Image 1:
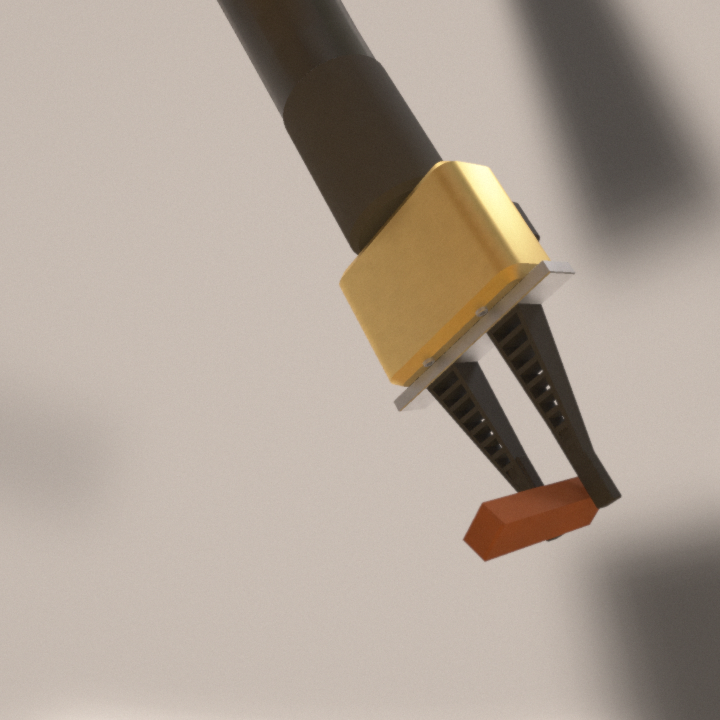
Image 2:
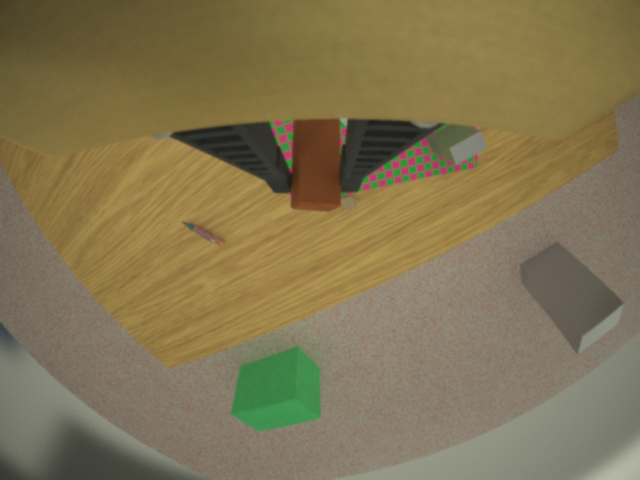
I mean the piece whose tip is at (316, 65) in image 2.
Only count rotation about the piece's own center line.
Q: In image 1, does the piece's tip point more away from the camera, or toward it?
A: toward
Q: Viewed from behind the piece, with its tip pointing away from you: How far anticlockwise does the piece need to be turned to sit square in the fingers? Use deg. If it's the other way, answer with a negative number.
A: 22
